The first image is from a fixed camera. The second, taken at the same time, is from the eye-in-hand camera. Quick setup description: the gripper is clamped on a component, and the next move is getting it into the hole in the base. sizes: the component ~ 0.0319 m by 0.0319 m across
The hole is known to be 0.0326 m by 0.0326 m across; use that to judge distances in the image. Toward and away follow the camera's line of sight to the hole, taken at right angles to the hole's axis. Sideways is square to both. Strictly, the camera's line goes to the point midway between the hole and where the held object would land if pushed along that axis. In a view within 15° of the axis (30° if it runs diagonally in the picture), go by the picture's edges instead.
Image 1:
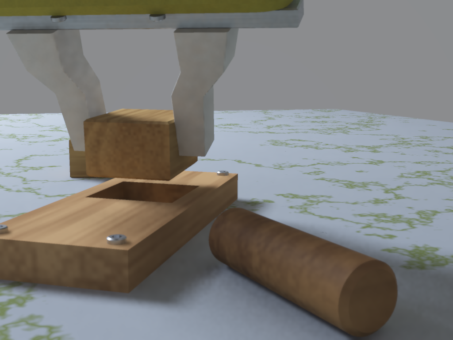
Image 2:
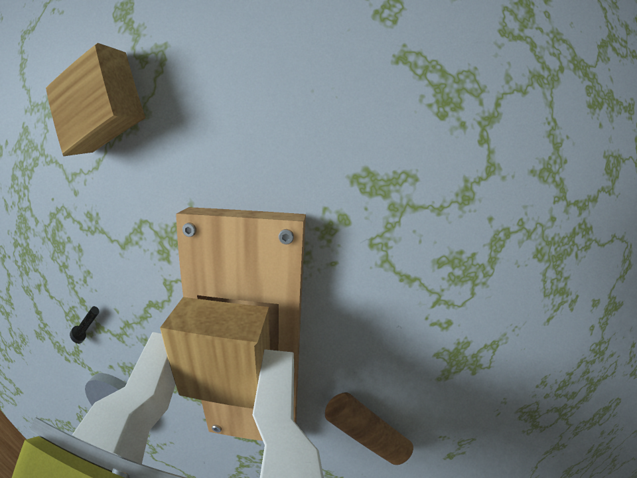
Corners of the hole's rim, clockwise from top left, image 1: [84, 197], [123, 181], [200, 185], [171, 203]
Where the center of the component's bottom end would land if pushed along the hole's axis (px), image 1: [145, 188]
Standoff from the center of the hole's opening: 7.4 mm
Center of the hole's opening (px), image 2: [238, 334]
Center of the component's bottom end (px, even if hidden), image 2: [228, 336]
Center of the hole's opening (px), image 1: [145, 191]
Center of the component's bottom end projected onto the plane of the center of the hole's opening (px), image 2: [233, 325]
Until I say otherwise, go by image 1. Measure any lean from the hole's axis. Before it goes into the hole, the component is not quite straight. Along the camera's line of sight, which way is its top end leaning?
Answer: Toward the camera
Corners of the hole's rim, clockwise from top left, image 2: [196, 295], [278, 304], [278, 370], [205, 359]
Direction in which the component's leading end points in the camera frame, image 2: [0.04, -0.36, 0.93]
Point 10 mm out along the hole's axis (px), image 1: [145, 164]
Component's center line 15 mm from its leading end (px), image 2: [217, 362]
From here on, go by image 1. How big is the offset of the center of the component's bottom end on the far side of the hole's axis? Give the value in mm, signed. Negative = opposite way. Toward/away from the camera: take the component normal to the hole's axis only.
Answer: 4.5
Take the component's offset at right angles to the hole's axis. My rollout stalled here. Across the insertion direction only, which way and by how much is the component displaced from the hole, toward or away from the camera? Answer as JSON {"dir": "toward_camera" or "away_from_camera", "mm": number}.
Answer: {"dir": "away_from_camera", "mm": 4.5}
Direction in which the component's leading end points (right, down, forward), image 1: [0.01, 0.97, 0.22]
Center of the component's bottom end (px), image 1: [145, 169]
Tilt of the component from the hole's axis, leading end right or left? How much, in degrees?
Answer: 1.3° right
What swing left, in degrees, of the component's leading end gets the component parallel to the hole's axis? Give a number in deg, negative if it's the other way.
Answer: 1.3
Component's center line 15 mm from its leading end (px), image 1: [143, 130]
